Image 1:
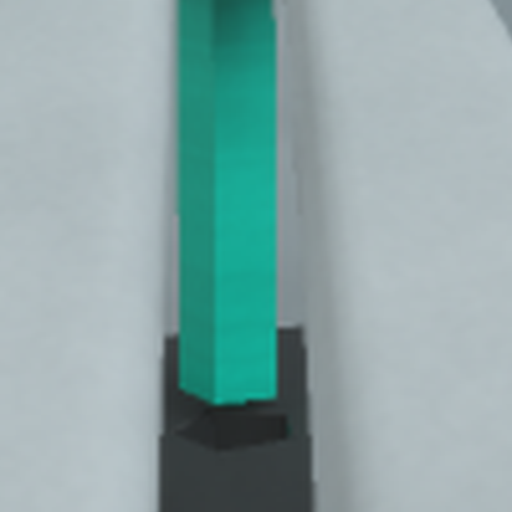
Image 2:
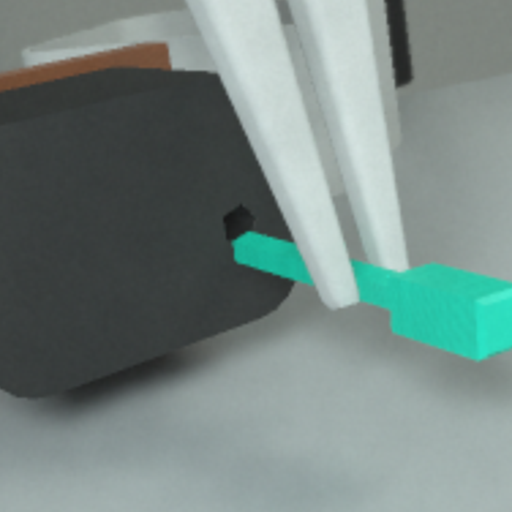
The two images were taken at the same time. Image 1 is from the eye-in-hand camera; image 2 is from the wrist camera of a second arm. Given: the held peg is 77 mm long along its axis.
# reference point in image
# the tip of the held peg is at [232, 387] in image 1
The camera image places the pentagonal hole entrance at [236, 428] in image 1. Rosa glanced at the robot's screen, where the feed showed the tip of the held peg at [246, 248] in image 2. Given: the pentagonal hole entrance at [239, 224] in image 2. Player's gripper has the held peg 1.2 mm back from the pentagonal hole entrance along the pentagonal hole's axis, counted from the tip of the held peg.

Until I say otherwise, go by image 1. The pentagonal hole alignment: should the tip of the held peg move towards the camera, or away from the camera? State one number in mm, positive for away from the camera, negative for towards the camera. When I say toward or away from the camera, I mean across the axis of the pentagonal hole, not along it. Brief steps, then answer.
Image 1: leading end at [232, 387], pentagonal hole at [236, 428]
Image 2: leading end at [246, 248], pentagonal hole at [239, 224]
Let g be the gap along the axis, d the offset away from image 1's camera, and s the offset to the right in image 1
s ≈ -0.2 mm
In image 1 it looks 2.9 mm out along the axis: 0.93 g + 0.36 d = 2.9
In image 2 it looks 4.4 mm across the axis (down is positive): 0.92 d + 0.4 s = 4.4
Solving: g = 1.2 mm, d = 4.9 mm
Final answer: -4.9
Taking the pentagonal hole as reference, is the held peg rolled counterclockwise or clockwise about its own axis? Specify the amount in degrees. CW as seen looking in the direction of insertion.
3° clockwise
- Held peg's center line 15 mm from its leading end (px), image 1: [231, 179]
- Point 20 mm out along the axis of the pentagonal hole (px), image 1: [225, 141]
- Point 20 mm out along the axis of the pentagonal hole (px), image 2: [296, 237]
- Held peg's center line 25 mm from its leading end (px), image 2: [315, 268]
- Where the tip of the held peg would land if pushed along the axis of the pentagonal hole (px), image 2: [243, 247]
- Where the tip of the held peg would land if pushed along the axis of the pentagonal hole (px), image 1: [232, 402]
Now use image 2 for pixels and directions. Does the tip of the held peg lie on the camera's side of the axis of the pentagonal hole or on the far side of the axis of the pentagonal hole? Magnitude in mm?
2.2 mm to the far side
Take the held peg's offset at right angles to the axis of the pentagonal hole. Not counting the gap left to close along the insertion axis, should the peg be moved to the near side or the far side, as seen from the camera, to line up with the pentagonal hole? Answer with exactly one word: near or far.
near
